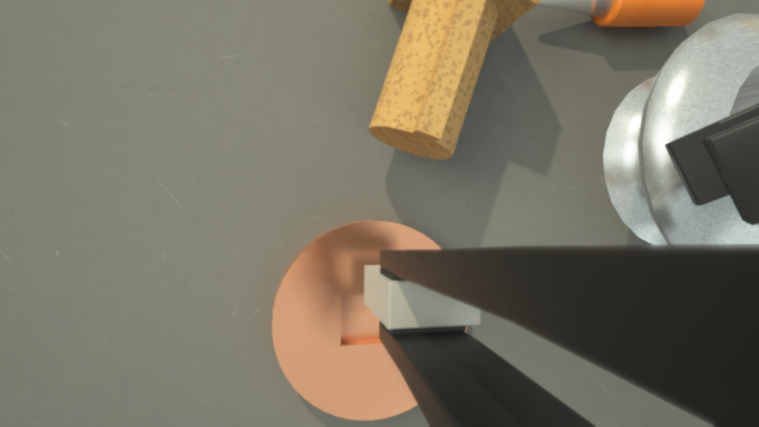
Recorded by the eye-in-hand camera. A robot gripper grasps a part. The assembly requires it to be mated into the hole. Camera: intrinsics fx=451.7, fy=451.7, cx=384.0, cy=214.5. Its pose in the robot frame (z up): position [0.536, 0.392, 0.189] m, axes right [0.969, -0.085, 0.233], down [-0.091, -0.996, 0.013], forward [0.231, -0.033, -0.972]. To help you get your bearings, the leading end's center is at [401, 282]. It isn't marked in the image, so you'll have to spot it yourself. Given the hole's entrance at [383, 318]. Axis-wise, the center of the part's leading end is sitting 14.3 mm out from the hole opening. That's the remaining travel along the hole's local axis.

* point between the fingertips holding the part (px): [414, 293]

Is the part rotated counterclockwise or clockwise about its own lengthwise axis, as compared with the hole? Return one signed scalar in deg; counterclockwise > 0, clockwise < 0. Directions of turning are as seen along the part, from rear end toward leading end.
0.0
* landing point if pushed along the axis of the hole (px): [391, 277]

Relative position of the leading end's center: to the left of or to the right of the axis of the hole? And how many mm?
right, 3.5 mm

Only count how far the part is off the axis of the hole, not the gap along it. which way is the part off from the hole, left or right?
right

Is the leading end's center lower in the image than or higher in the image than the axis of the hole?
higher

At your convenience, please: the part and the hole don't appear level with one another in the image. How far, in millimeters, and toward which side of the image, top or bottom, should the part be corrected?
Toward the bottom, 16.6 mm
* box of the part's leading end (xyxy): [364, 265, 436, 301]
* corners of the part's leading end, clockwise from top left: [365, 266], [436, 265], [435, 299], [364, 301]

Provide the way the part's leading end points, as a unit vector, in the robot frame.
[0.00, 0.00, -1.00]
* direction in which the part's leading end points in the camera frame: [-0.23, -0.01, 0.97]

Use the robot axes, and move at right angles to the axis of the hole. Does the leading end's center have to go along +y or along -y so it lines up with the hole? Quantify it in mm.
-y, 16.2 mm
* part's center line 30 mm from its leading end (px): [426, 298]

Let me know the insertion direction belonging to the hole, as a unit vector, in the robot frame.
[0.00, 0.00, -1.00]
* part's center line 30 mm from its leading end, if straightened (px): [426, 298]
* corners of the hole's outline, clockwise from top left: [341, 295], [424, 292], [423, 340], [340, 345]

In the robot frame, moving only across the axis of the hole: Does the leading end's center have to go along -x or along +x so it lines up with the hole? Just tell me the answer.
-x

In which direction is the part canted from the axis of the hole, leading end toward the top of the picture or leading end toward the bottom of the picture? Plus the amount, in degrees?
0.0 degrees
